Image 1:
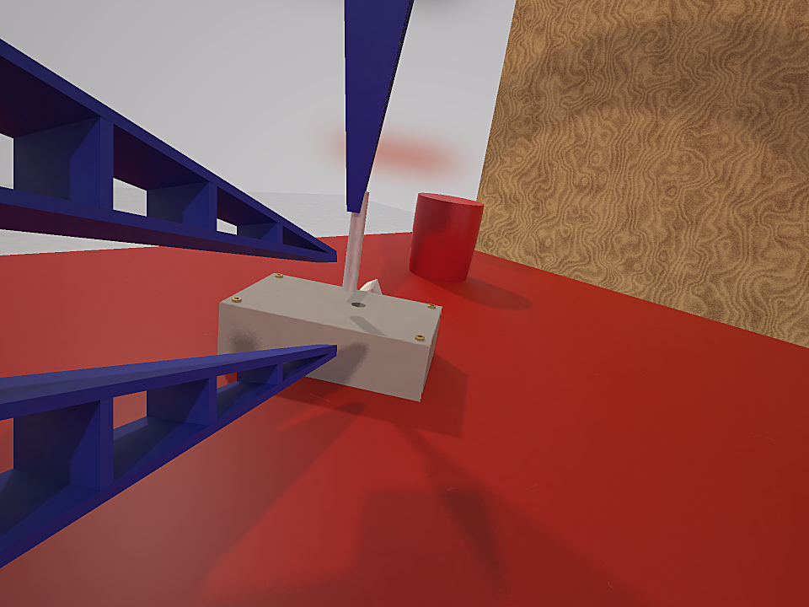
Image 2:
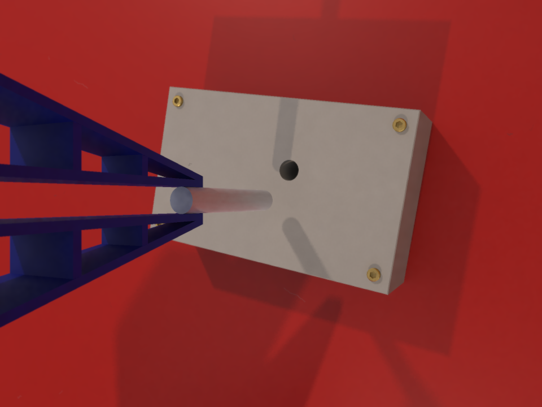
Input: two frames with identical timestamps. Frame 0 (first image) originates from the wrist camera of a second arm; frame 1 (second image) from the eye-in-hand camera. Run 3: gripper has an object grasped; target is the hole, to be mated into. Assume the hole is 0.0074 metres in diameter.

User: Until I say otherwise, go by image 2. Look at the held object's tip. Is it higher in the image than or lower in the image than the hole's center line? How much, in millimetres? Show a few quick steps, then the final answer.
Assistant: Tip at [263, 200], hole at [288, 170]
Gap along the axis ≈ 10.4 mm
Pushed straight in, it lands at [276, 200]
Its miss has a component of 30.8 px toward the bottom of the picture
Scale that way ≈ 2.82 px/mm
Offset = 30.8 / 2.82 = 10.9 mm
Answer: 10.9 mm lower
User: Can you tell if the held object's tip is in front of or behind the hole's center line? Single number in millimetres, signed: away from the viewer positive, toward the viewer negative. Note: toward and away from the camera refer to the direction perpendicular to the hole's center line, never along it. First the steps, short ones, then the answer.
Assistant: Image 2: tip at [263, 200], hole at [288, 170]
Image 1: tip at [349, 290], hole at [358, 304]
Let g be the gap along the axis, d the offset away from image 2's camera, and s the offset downward in image 2
s ≈ 10.9 mm
In image 2 it looks 7.2 mm out along the axis: 0.4 g + 0.91 d - 0.07 s = 7.2
In image 1 it looks 6.5 mm out along the axis: 0.95 g + 0.04 d - 0.32 s = 6.5
Solving: g = 10.3 mm, d = 4.2 mm
Answer: 4.2
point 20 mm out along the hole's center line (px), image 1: [363, 267]
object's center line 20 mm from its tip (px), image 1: [354, 249]
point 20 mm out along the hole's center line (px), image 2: [264, 166]
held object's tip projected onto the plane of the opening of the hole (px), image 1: [346, 310]
